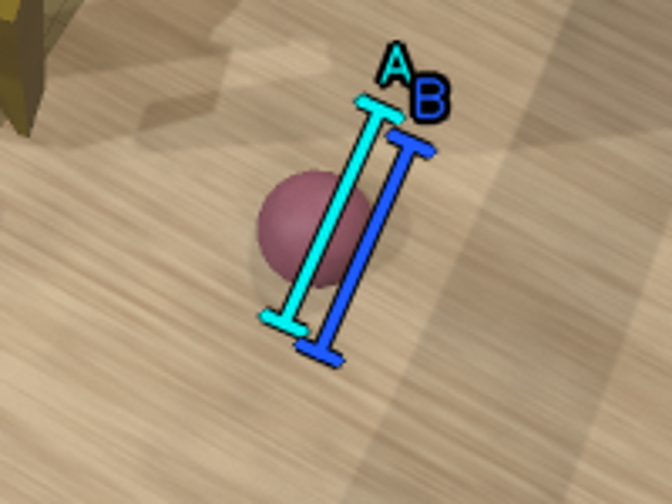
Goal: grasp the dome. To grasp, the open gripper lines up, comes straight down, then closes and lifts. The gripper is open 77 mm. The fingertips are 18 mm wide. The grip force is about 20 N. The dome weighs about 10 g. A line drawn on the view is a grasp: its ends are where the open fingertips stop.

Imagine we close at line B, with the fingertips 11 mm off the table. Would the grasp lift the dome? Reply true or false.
false
